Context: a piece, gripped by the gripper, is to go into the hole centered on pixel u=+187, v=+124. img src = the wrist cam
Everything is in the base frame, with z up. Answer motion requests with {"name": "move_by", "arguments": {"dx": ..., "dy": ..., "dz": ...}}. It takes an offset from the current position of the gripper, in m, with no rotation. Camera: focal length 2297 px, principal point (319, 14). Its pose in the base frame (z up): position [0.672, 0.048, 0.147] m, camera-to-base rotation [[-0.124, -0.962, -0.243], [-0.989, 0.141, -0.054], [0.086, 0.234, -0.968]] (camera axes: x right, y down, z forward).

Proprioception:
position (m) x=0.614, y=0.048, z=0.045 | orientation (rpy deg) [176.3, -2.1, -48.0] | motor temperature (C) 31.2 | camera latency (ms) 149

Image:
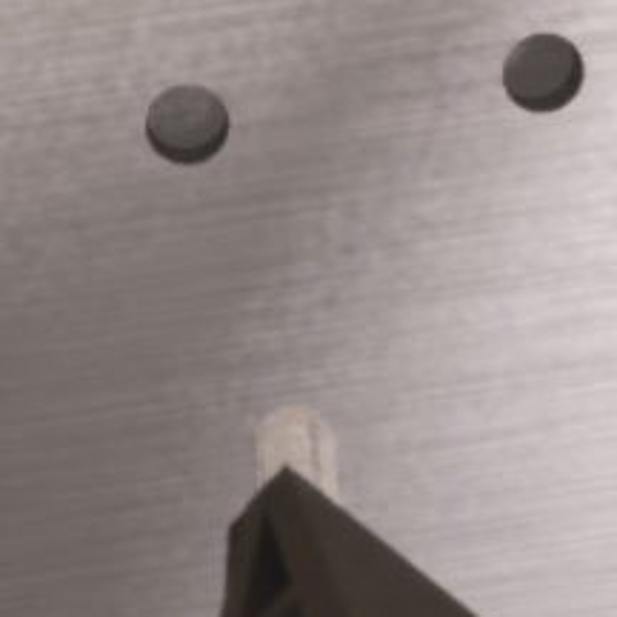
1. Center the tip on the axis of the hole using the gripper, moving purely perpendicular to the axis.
{"name": "move_by", "arguments": {"dx": 0.009, "dy": 0.004, "dz": 0.000}}
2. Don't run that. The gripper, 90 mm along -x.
{"name": "move_by", "arguments": {"dx": -0.090, "dy": 0.000, "dz": 0.000}}
